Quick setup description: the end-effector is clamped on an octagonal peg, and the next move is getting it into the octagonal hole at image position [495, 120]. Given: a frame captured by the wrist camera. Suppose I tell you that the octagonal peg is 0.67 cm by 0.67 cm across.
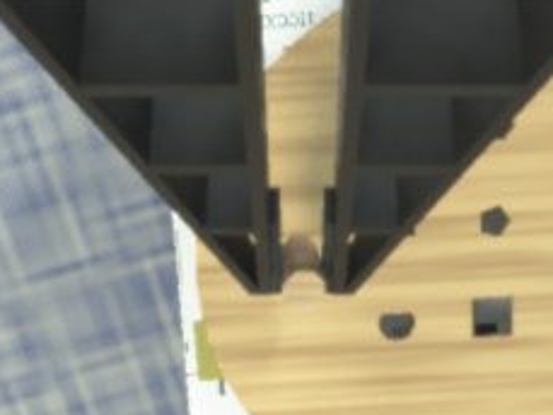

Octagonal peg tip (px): [298, 252]
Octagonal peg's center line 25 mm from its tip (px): [304, 287]
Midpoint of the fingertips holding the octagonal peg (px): [301, 276]
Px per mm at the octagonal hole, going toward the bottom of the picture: 5.3
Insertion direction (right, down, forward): [-0.07, -0.34, 0.94]
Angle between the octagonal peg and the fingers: 43°
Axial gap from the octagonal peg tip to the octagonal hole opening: 10.6 mm
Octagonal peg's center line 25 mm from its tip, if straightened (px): [309, 289]

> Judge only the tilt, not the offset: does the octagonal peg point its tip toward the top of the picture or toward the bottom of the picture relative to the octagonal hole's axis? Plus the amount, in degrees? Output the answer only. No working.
Down, 1°

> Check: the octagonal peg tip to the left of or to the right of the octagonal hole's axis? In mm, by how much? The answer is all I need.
Left, 38.2 mm

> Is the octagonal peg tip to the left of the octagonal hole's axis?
Yes

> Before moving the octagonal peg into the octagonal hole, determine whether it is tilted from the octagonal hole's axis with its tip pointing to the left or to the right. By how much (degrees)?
Right, 2°

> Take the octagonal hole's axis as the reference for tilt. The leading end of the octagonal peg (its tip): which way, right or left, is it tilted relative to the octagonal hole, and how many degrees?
Right, 2°

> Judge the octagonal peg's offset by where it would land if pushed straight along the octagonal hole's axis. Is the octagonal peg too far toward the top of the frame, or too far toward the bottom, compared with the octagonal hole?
Too far toward the bottom

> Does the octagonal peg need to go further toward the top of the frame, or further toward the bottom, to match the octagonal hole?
Further toward the top
